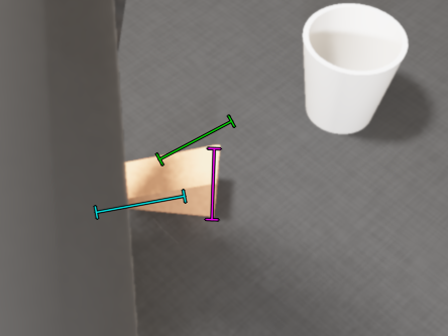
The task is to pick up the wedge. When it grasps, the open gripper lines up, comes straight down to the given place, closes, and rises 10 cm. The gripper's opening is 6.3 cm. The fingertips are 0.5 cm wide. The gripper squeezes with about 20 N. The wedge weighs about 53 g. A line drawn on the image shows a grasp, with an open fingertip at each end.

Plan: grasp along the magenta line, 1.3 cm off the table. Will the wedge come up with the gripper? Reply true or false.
true
